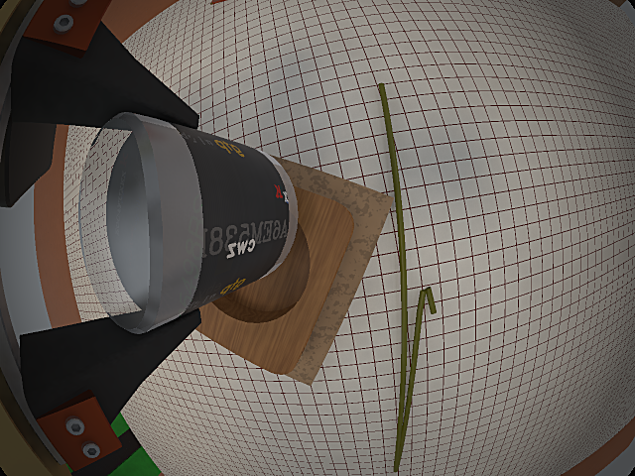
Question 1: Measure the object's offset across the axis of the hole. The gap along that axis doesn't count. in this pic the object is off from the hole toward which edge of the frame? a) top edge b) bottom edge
a
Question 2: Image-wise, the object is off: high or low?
High
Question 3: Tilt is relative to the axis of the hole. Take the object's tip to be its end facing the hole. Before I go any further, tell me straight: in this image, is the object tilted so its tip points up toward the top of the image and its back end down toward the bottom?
Yes
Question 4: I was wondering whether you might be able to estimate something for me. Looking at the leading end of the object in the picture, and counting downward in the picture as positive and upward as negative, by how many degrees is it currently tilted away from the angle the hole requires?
-2.6°
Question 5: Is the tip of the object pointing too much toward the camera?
Yes
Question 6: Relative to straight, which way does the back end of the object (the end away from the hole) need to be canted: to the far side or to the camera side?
Camera side
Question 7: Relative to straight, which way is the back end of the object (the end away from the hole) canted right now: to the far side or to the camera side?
Far side
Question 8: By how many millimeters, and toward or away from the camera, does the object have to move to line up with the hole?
8 mm away from the camera.
